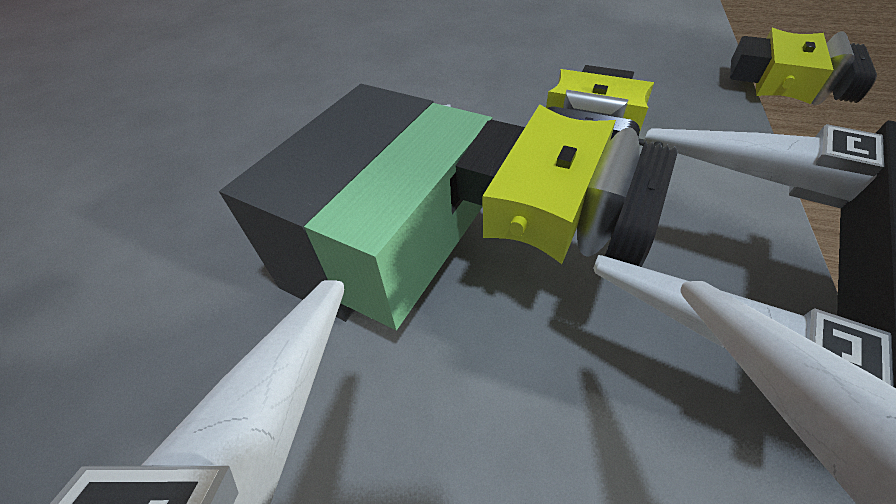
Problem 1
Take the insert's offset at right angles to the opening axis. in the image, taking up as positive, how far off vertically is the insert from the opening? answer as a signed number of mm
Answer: +7 mm
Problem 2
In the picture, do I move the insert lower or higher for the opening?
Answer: Move it lower in the picture.
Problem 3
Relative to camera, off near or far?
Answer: Near
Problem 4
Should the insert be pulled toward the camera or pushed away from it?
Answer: pushed
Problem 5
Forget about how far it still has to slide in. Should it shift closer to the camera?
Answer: No
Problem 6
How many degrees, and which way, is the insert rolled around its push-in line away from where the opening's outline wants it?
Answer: 3° counterclockwise.
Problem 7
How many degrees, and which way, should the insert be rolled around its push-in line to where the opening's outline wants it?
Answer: 3° clockwise.
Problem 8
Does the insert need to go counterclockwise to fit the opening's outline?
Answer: No
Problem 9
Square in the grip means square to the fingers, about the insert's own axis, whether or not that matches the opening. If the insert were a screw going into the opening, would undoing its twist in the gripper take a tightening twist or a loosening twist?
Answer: It would take a loosening twist of 3 degrees.
